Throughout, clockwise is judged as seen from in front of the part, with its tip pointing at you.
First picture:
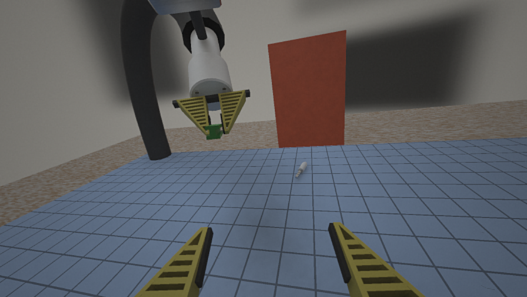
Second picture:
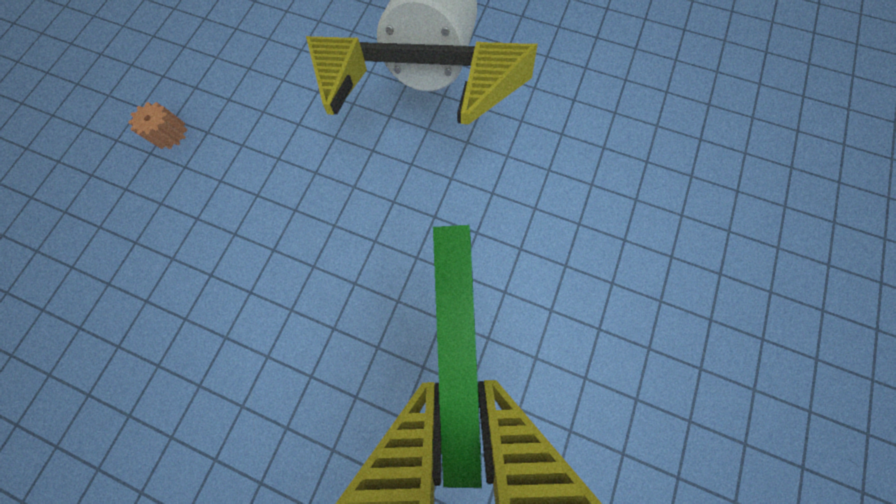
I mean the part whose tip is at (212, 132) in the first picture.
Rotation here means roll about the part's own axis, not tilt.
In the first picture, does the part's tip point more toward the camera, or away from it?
Toward

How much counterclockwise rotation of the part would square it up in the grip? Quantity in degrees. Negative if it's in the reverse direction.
4

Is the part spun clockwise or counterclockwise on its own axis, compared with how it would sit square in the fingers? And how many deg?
4 degrees clockwise
